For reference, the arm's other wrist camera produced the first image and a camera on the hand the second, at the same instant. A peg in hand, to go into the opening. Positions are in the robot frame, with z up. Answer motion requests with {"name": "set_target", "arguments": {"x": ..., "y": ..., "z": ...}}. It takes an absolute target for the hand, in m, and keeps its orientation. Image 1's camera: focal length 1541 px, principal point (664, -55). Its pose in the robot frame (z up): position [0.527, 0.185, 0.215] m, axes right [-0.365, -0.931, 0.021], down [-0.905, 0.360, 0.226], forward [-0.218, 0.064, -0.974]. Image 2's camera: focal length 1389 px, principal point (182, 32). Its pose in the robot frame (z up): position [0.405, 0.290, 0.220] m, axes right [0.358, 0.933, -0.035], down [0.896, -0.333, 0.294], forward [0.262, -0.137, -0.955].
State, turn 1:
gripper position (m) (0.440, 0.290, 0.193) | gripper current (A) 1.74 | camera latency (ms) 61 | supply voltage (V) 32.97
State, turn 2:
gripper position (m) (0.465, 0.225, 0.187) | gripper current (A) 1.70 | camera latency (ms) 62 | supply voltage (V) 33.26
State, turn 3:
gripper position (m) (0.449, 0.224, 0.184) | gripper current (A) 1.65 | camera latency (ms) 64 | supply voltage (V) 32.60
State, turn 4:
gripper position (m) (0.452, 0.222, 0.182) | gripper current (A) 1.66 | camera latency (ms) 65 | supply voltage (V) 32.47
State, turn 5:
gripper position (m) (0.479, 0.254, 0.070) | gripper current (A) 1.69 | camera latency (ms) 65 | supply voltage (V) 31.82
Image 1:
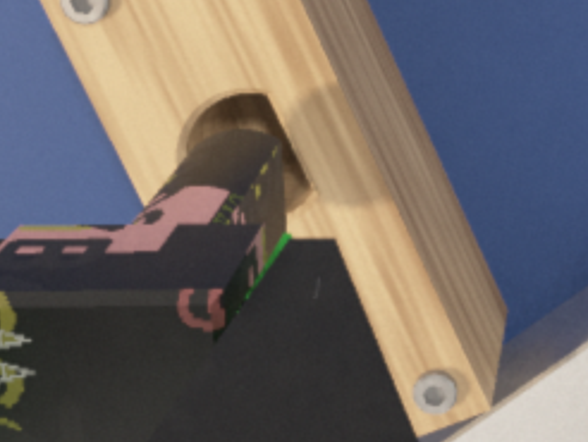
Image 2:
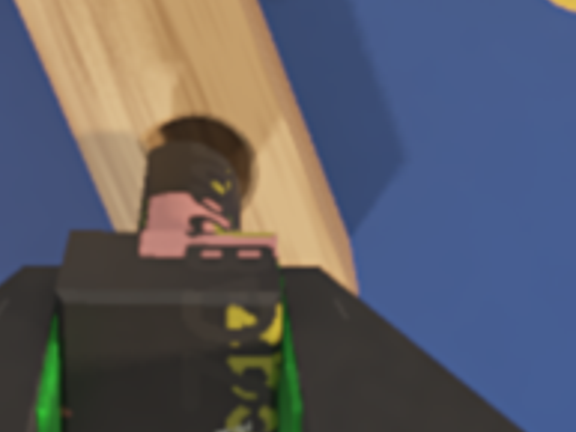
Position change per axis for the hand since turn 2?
(0.014, 0.029, -0.117)
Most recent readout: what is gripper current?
1.69 A
